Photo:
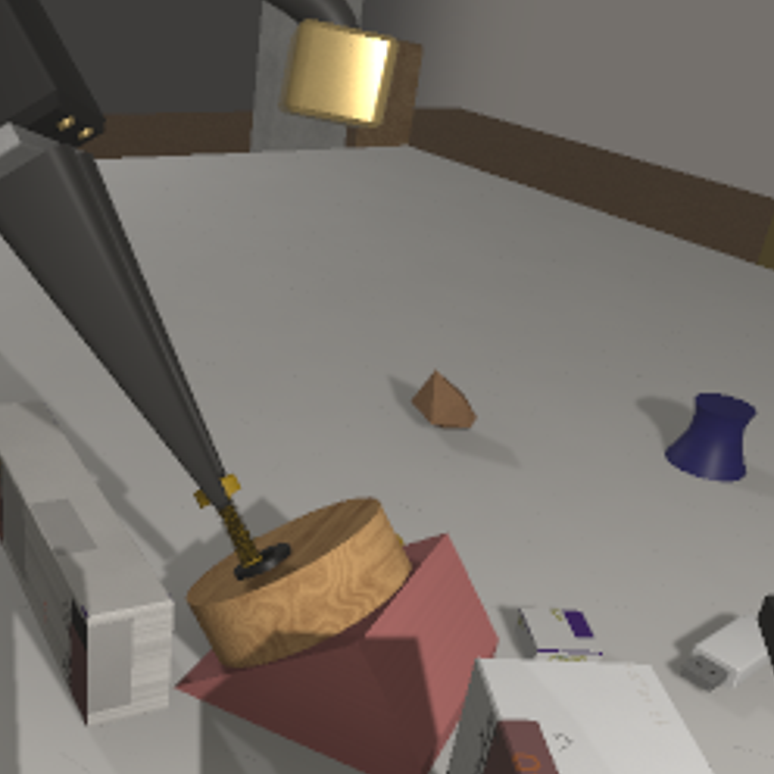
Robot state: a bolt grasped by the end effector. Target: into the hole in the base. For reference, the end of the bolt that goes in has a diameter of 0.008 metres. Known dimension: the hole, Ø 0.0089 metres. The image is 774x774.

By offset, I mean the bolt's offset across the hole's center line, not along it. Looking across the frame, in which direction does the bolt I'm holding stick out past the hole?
To the left.
